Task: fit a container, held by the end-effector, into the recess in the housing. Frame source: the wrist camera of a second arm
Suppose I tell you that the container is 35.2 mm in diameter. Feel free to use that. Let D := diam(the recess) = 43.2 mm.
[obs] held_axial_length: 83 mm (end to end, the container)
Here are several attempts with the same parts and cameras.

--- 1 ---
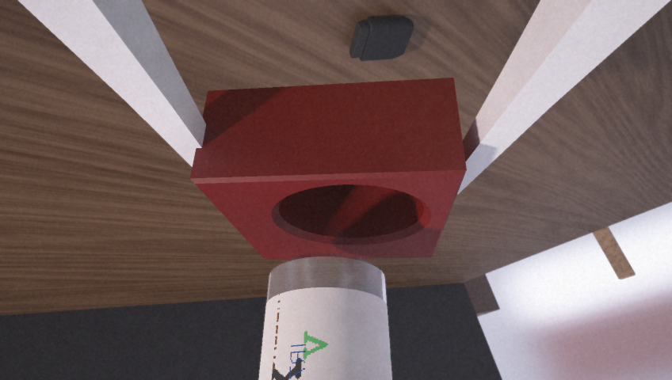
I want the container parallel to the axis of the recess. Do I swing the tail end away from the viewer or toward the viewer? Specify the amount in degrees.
away, 7.6°

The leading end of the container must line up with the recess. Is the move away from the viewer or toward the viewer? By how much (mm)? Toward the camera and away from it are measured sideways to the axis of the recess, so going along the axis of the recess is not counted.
toward, 10.7 mm

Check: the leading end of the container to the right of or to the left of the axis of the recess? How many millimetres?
left, 6.9 mm

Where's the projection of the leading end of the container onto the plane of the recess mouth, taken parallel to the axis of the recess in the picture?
(328, 232)

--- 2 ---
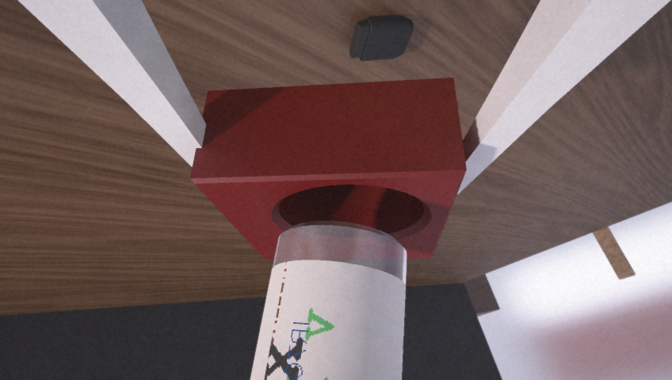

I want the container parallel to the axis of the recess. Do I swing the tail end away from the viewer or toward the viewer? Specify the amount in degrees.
away, 0.7°

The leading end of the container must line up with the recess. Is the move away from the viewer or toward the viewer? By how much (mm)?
away, 5.8 mm

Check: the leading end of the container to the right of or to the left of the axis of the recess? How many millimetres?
left, 2.3 mm

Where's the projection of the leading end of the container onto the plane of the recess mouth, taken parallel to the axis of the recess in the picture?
(343, 212)
